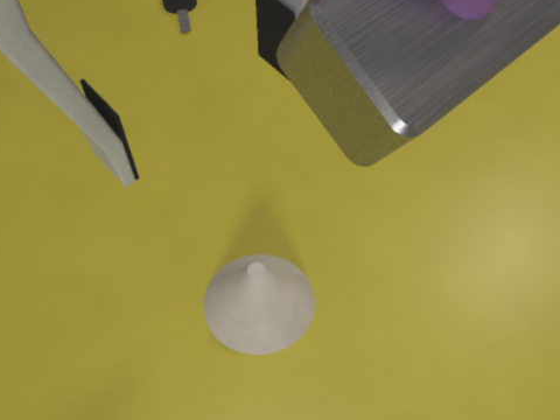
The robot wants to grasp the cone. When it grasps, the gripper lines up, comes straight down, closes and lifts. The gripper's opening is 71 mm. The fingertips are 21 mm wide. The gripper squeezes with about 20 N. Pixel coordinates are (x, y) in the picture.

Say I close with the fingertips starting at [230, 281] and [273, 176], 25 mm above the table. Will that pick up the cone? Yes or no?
No
